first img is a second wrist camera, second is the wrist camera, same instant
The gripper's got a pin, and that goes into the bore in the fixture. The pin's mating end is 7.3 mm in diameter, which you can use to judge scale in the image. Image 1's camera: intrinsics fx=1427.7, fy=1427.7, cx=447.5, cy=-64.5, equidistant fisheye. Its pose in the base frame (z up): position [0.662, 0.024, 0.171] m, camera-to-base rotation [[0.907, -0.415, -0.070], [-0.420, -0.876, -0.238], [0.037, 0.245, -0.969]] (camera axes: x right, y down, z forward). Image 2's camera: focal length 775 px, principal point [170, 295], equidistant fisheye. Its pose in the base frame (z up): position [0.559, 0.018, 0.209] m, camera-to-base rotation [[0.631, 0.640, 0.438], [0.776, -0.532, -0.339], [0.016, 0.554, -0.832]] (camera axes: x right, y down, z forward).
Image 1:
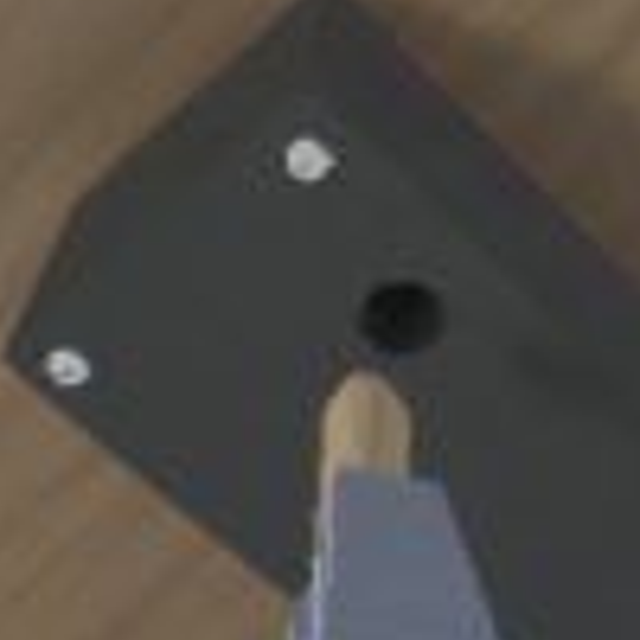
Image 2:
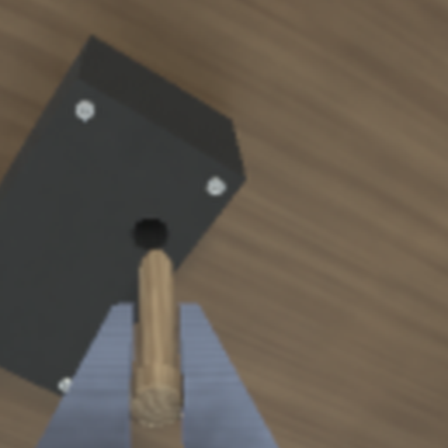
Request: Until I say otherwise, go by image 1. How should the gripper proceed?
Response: Shift the pin 3.6 mm right and 2.4 mm farther from the camera. Then slide it straight in.
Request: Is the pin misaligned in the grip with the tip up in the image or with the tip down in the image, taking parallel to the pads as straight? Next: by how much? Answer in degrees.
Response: 0°
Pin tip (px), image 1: [366, 393]
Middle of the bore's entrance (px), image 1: [403, 320]
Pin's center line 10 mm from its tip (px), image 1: [364, 454]
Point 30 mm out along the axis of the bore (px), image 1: [407, 491]
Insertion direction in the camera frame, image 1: [-0.04, -0.24, 0.97]
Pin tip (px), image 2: [156, 258]
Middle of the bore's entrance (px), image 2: [149, 235]
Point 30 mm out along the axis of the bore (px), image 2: [149, 303]
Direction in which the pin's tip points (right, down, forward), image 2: [-0.02, -0.55, 0.83]
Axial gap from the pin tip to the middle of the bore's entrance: 18.0 mm
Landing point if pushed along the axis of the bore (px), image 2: [156, 220]
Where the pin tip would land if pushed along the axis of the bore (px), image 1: [368, 300]
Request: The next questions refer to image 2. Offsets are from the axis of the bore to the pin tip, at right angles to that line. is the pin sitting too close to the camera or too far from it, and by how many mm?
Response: too close to the camera, 4.1 mm
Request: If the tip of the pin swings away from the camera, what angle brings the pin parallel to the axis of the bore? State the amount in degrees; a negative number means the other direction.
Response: 0
